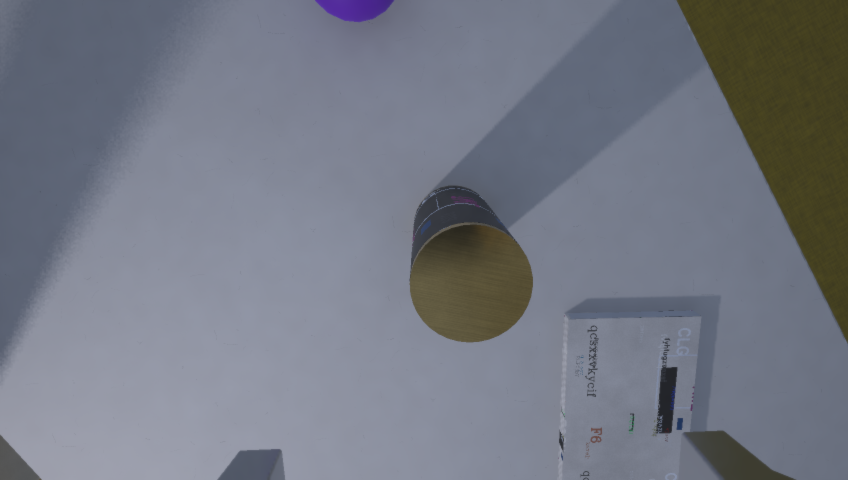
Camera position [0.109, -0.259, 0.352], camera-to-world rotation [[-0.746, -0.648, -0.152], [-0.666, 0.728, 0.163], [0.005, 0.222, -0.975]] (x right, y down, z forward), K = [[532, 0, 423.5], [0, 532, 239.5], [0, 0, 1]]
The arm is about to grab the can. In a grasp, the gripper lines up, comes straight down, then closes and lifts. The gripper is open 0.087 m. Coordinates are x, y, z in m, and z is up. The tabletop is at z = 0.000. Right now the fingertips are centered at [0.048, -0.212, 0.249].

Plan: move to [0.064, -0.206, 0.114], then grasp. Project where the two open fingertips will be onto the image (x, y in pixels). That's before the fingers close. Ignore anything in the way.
[322, 274] and [509, 266]

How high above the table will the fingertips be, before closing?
0.114 m

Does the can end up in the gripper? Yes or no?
No

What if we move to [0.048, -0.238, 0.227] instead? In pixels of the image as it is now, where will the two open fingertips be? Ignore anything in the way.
[370, 353] and [713, 339]

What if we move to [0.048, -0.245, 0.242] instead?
[385, 360] and [773, 344]

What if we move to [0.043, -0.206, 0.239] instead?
[297, 478] and [654, 464]
